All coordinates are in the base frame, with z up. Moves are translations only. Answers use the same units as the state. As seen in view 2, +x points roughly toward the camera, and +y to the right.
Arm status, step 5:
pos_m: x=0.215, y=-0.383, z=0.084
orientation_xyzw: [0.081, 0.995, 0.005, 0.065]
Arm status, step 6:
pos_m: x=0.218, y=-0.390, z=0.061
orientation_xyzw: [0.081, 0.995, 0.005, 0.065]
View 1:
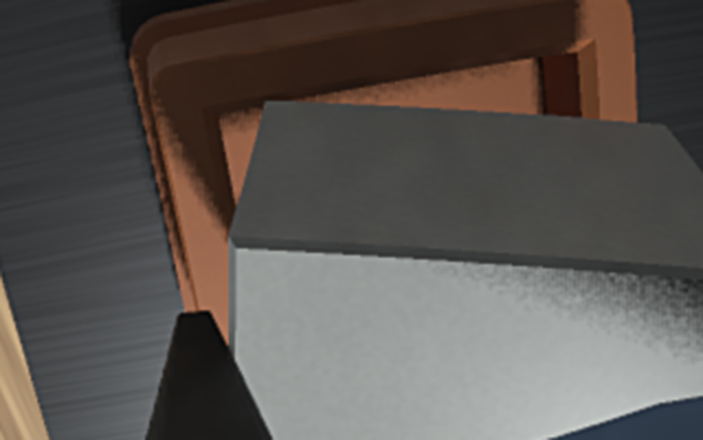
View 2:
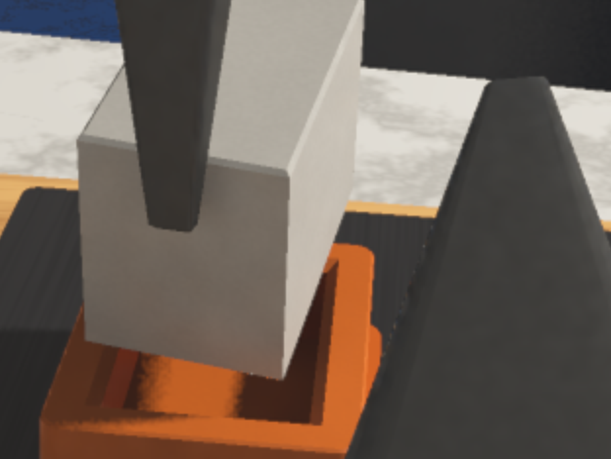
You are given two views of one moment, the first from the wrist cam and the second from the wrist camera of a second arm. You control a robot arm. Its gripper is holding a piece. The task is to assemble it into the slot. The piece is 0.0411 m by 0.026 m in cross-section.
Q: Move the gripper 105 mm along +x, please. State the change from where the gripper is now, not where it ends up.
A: x=0.105, y=0.000, z=0.000

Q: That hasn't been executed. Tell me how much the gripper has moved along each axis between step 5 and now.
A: x=0.003, y=-0.007, z=-0.023

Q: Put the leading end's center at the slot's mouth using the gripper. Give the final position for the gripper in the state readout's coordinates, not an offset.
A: x=0.220, y=-0.390, z=0.052
